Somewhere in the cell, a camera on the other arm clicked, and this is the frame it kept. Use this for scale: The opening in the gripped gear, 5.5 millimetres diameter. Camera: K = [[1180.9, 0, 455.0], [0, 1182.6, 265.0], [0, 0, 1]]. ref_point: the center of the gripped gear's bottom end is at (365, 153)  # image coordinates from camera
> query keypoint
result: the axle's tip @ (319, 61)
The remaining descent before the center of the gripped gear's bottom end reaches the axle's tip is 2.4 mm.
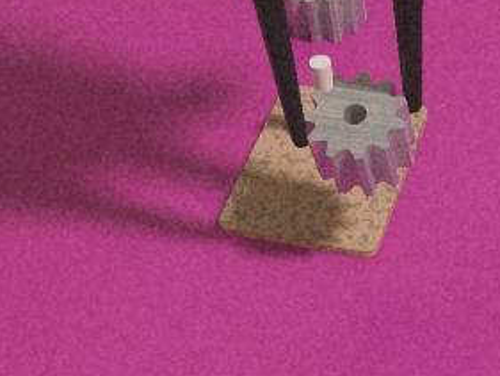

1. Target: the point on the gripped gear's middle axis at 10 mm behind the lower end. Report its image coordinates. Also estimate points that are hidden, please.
(358, 128)
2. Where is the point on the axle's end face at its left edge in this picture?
(309, 63)
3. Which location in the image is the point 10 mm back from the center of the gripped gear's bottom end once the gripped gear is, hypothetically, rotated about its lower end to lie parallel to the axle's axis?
(361, 122)
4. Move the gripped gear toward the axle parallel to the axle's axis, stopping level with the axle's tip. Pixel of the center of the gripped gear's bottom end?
(366, 160)
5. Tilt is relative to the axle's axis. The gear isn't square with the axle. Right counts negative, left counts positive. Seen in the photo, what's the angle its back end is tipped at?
5°
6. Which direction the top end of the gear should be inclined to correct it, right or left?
It should be inclined to the right.
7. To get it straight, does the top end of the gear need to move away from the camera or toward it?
Away
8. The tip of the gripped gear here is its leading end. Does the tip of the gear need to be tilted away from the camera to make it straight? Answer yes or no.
no
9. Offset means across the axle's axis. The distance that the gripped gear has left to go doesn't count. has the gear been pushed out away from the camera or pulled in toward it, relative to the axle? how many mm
pulled in toward the camera, 36.4 mm
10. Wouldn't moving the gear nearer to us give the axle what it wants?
No
